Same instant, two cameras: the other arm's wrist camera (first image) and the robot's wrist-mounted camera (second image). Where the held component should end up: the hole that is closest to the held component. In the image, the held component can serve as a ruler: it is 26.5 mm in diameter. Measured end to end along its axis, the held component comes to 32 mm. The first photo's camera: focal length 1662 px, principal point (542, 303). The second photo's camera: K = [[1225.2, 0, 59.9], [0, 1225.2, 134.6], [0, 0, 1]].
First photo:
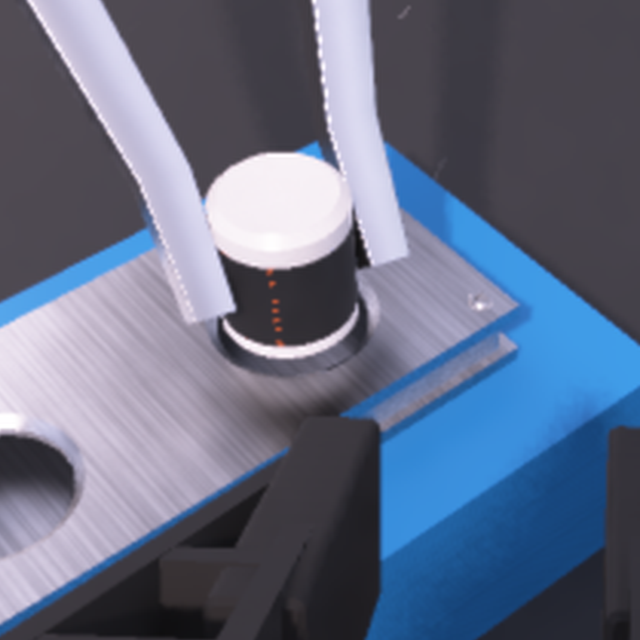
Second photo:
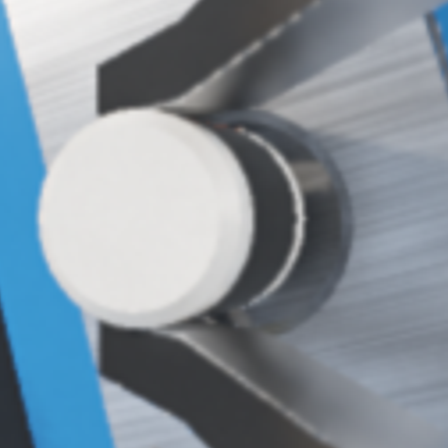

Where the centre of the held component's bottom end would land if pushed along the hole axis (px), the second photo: (220, 218)
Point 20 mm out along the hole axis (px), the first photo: (284, 240)
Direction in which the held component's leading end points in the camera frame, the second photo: [0.43, 0.06, 0.90]
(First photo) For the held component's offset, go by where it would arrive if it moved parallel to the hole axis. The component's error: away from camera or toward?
Toward the camera.
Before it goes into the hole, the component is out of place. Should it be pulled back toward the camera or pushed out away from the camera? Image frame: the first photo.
Pushed out
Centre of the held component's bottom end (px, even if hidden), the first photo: (291, 315)
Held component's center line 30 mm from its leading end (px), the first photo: (278, 201)
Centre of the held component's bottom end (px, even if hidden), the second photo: (216, 218)
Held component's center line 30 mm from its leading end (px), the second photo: (137, 218)
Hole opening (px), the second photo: (235, 224)
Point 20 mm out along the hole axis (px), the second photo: (188, 224)
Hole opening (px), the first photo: (292, 314)
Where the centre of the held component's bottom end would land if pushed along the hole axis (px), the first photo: (292, 322)
